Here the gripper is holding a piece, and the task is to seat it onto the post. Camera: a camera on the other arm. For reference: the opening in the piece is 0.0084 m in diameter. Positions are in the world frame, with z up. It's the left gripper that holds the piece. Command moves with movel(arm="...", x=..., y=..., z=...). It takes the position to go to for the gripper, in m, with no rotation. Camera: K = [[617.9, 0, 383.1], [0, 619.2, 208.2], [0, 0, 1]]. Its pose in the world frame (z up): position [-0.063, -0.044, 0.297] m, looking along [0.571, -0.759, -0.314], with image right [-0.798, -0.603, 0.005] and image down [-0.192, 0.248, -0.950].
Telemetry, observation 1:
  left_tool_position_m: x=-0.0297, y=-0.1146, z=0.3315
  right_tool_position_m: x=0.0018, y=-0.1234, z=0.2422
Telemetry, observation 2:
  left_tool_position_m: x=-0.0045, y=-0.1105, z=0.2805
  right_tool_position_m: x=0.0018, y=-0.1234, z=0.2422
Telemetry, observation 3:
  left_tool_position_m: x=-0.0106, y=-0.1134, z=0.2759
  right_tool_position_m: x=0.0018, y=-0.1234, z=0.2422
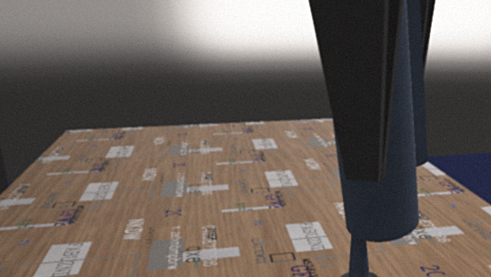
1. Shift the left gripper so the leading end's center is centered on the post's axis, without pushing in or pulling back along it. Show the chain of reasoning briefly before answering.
Now at x=-0.0106, y=-0.1134, z=0.2759
Move by x=0.0036, y=0.0017, z=0.0000
x: -0.0106 + 0.0036 = -0.0070
y: -0.1134 + 0.0017 = -0.1117
z: 0.2759 + 0.0000 = 0.2759
Final answer: movel(arm="left", x=-0.0070, y=-0.1117, z=0.2759)
